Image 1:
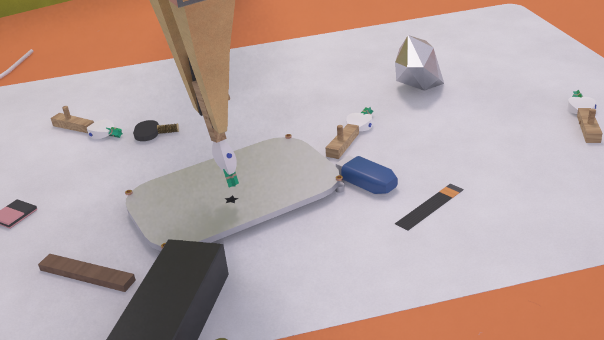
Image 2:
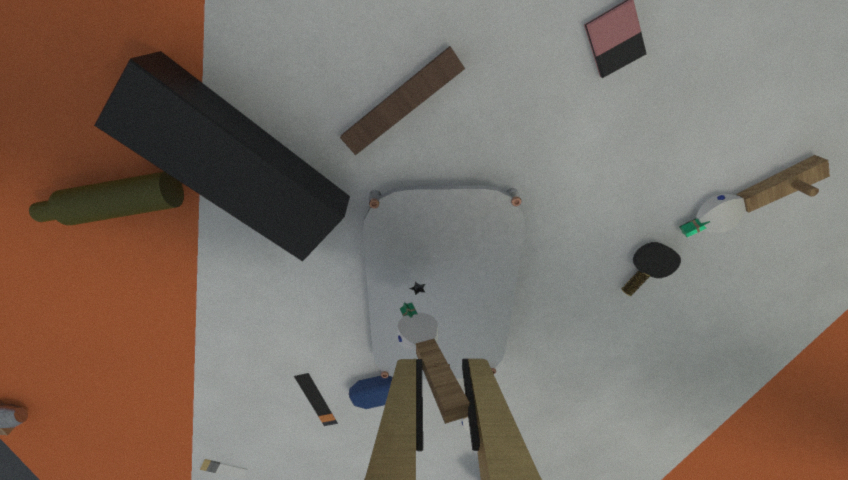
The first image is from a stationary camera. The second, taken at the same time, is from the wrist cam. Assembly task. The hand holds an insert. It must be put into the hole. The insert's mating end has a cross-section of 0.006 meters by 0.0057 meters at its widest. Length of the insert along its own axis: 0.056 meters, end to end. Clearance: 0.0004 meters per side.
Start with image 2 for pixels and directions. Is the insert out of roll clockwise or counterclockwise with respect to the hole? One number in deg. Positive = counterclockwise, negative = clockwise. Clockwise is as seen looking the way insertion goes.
2.0
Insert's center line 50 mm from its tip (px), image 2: (449, 398)
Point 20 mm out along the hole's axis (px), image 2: (419, 318)
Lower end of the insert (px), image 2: (406, 306)
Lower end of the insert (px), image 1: (233, 185)
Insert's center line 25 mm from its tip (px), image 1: (219, 140)
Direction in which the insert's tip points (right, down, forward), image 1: [0.25, 0.91, 0.32]
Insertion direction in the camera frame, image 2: [-0.04, -0.52, 0.85]
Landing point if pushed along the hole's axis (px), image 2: (406, 289)
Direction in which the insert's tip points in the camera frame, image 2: [-0.31, -0.46, 0.83]
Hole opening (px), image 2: (418, 288)
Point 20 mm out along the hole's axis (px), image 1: (226, 167)
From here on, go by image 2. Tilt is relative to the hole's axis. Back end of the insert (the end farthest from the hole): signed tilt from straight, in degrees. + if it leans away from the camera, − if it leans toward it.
-2.3°
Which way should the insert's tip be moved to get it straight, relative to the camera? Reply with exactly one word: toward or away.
toward
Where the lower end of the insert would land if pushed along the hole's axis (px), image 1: (236, 204)
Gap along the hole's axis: 12.0 mm
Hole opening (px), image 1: (231, 199)
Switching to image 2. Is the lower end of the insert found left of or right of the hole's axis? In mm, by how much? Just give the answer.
Left, 5.5 mm
